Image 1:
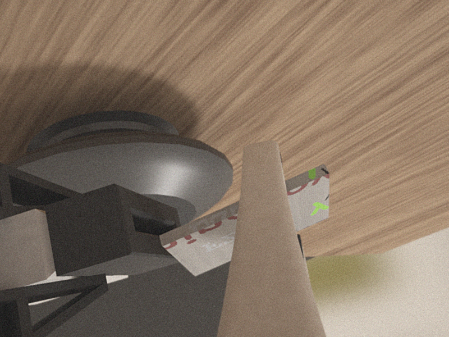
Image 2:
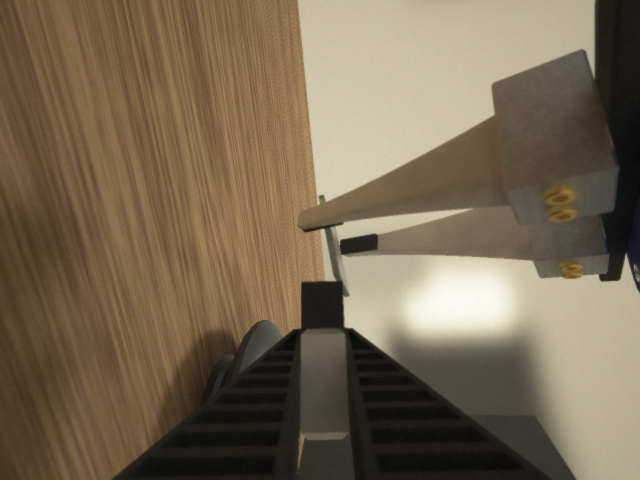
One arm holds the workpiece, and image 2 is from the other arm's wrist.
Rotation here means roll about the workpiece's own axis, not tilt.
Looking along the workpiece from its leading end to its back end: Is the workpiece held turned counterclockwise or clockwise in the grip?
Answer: Clockwise

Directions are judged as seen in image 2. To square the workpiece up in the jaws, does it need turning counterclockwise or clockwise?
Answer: Counterclockwise
